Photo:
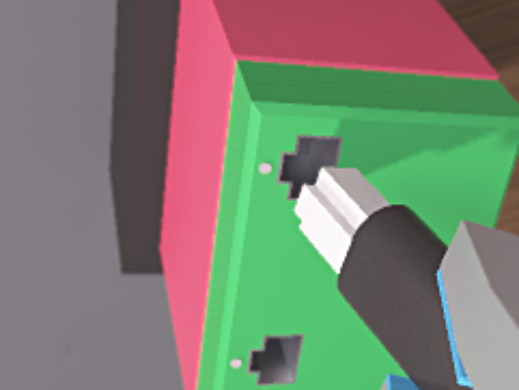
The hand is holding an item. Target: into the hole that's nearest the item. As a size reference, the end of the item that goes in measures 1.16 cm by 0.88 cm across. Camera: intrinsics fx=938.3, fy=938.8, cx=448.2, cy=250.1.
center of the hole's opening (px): (314, 168)
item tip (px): (326, 197)
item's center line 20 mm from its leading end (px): (392, 270)
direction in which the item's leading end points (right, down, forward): [-0.57, -0.58, 0.58]
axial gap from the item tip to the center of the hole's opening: 9 mm
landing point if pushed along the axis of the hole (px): (314, 168)
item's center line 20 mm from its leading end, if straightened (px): (358, 270)

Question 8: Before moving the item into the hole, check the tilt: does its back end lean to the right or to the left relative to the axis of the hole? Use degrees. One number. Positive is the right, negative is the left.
13.4

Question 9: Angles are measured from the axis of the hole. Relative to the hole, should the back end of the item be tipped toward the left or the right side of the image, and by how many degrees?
Toward the left side, 13.4 degrees

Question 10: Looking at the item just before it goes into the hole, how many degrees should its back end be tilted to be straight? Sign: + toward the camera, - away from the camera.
+9.9°

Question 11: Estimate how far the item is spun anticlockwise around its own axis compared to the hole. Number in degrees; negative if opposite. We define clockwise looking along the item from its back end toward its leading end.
-9.6

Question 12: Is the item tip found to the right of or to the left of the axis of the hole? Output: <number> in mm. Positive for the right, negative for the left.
0
